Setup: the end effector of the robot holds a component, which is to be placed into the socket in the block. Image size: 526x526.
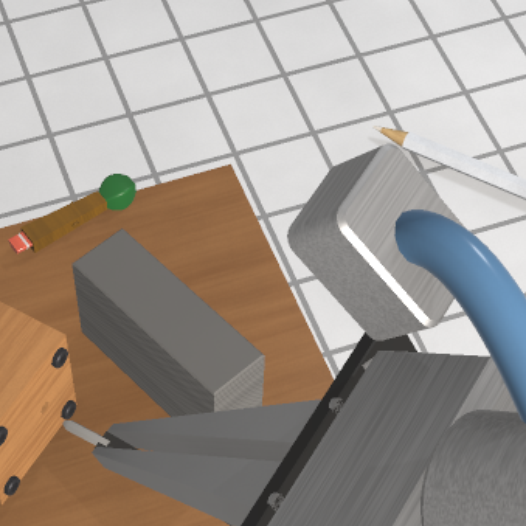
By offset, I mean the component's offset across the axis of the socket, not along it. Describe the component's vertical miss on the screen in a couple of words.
Too far down
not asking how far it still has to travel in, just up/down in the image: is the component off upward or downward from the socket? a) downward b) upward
a
